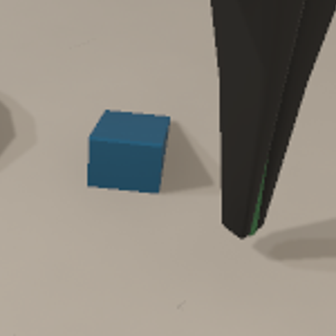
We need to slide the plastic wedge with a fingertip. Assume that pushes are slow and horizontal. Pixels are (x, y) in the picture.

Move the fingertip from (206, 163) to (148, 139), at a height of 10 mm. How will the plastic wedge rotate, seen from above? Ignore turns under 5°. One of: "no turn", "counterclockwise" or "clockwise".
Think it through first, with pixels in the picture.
In the picture, it goes mostly left.
The center of mass is at (129, 146).
The push's line passes above the center of mass.
Pushing left, above the center of mass, turns it counterclockwise.
Answer: counterclockwise
